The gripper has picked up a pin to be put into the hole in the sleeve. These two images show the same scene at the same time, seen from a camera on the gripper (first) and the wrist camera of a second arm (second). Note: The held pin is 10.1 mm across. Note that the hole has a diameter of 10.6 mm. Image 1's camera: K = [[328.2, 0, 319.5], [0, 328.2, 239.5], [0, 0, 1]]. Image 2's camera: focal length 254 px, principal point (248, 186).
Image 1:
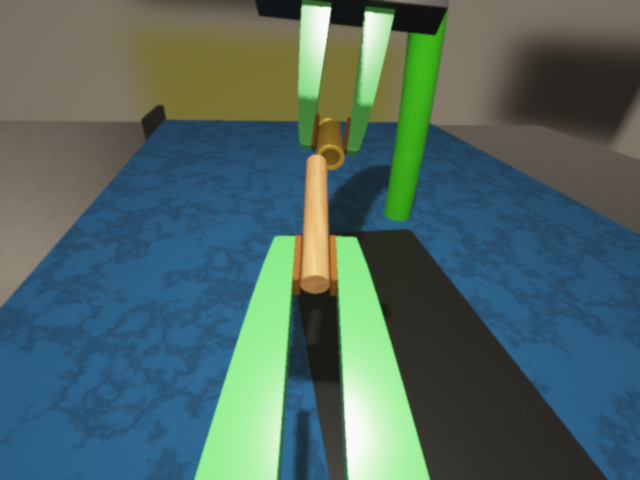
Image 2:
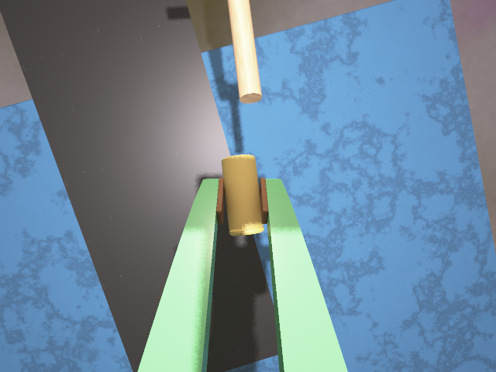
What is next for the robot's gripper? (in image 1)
Shift the pin 7.5 mm right and 11.7 mm to the far side. Then guide it straight in.
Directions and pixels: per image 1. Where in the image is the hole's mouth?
(330, 158)
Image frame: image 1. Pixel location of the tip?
(316, 163)
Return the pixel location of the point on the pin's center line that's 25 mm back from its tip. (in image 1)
(316, 194)
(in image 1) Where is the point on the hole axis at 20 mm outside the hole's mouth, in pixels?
(331, 178)
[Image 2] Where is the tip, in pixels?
(250, 98)
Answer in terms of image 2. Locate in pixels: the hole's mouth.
(238, 158)
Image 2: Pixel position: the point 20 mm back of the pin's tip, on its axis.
(245, 56)
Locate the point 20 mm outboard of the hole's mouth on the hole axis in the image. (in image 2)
(233, 118)
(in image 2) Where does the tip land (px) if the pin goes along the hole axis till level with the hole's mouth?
(257, 151)
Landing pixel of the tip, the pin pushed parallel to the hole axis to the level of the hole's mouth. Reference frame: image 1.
(316, 140)
